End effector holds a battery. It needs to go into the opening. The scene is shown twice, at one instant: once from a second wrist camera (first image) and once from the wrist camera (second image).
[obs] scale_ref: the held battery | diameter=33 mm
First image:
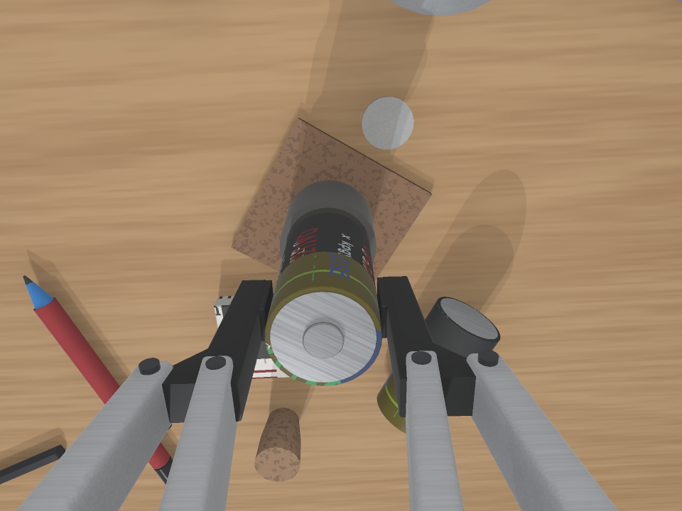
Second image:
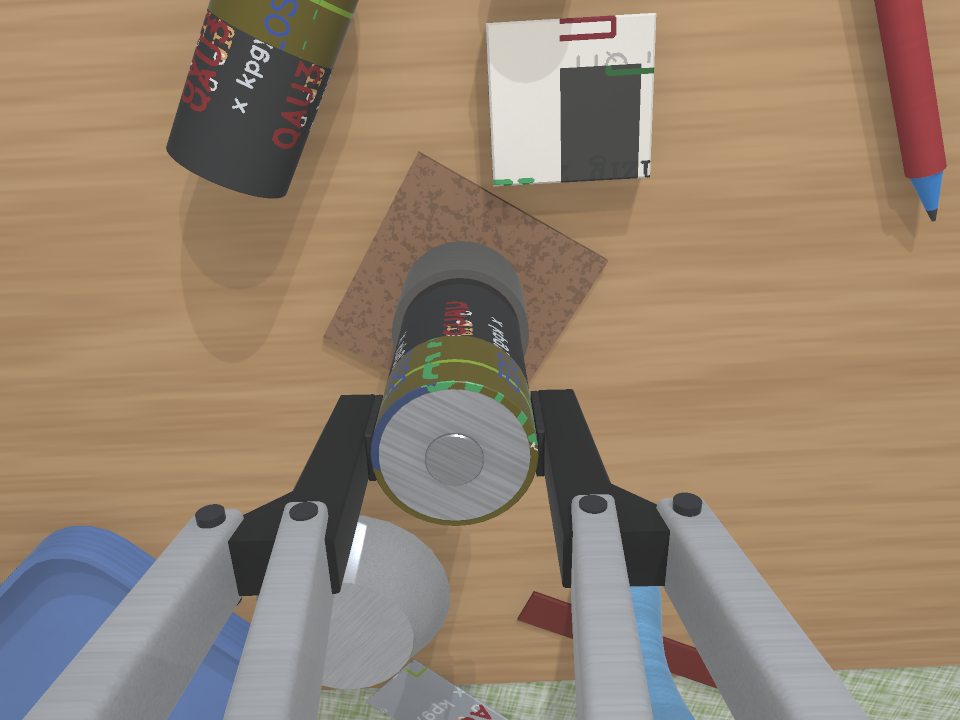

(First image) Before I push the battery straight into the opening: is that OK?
Yes. It's lined up and straight, so guide it straight in.
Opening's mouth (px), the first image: [328, 247]
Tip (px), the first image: [327, 252]
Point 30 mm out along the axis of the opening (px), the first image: [326, 281]
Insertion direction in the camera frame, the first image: [0.00, -0.40, 0.92]
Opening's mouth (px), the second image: [460, 335]
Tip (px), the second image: [460, 341]
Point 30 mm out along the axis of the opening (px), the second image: [458, 381]
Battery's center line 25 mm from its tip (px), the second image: [458, 379]
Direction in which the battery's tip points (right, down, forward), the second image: [-0.01, -0.40, 0.92]
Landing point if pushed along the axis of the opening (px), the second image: [460, 335]
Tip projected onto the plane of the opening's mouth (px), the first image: [328, 248]
